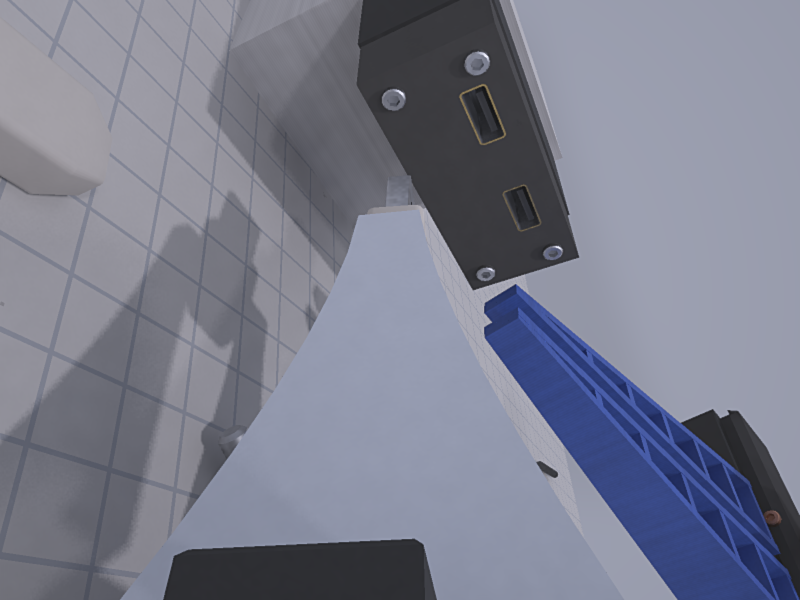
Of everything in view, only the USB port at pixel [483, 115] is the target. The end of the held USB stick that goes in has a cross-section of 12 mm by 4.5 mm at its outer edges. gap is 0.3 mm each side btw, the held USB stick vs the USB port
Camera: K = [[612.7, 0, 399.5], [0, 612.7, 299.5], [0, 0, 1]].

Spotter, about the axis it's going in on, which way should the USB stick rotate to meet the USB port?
Counterclockwise

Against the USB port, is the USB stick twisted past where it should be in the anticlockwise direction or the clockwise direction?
clockwise

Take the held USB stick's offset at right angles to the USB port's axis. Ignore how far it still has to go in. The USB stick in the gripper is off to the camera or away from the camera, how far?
Away from the camera, 8.1 mm.

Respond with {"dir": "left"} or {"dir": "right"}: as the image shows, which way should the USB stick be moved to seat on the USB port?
{"dir": "right"}

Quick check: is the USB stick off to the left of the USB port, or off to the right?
It's off to the left.

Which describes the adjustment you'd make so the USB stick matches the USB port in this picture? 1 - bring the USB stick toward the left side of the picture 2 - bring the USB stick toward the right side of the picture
2
